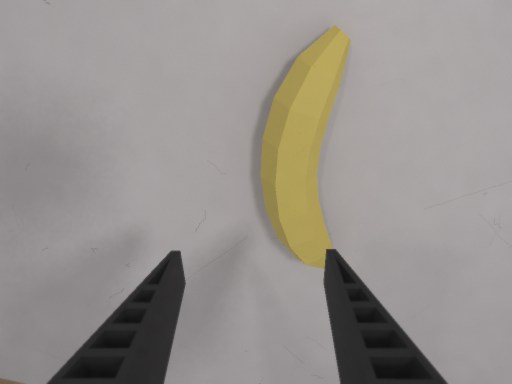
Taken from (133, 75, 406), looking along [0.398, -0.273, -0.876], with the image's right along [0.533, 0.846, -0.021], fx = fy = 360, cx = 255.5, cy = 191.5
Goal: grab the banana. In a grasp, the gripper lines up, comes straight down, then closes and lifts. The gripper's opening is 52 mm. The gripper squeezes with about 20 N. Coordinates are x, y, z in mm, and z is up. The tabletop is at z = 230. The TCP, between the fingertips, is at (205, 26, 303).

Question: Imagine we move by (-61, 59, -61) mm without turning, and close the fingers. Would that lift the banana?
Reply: No.

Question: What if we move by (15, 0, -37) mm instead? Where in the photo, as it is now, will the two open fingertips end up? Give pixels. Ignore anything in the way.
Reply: (217, 235) and (327, 234)

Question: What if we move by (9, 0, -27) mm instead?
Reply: (207, 239) and (324, 238)

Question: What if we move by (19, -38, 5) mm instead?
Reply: (135, 343) and (262, 343)

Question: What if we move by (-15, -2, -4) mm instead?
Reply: (154, 235) and (297, 233)
